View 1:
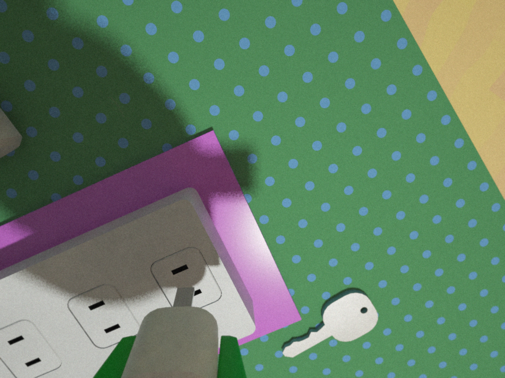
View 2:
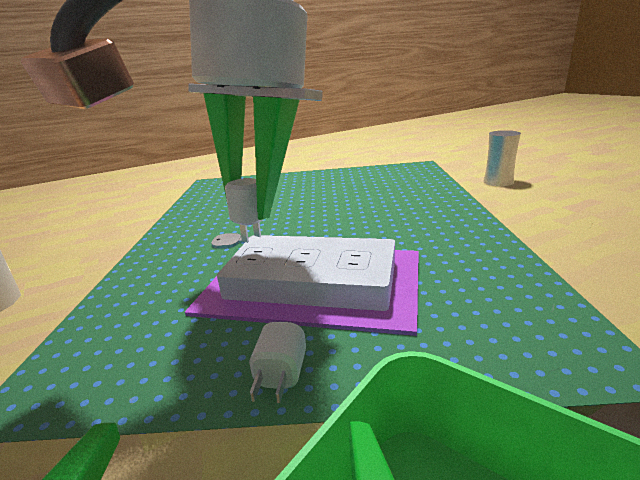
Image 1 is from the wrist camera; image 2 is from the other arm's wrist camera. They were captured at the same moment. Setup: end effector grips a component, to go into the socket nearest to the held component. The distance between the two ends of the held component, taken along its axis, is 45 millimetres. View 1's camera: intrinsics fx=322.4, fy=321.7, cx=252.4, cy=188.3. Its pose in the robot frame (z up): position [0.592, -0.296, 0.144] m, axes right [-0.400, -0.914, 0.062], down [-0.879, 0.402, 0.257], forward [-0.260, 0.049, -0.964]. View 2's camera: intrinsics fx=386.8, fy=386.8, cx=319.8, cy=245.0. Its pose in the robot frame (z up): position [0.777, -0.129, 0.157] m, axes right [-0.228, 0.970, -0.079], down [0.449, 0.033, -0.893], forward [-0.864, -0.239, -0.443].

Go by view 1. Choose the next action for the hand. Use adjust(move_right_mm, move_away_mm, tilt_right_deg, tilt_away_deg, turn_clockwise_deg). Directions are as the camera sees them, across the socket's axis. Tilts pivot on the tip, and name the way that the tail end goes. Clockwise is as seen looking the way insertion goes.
adjust(-2.1, -0.6, -1, -3, -24)
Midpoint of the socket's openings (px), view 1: (186, 281)
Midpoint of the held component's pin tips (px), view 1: (187, 302)
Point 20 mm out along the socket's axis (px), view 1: (179, 311)
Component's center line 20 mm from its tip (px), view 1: (179, 342)
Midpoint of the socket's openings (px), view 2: (254, 255)
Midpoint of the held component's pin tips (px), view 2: (251, 239)
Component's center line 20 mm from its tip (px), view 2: (248, 214)
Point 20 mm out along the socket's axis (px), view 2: (250, 231)
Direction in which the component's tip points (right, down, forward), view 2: [0.05, 0.92, 0.40]
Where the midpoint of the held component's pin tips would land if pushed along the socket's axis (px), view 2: (254, 254)
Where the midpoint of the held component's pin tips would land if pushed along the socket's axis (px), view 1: (191, 284)
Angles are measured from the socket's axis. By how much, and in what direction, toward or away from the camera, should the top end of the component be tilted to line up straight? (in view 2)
2.6° toward the camera
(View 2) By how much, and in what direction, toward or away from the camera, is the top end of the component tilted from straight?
2.6° away from the camera
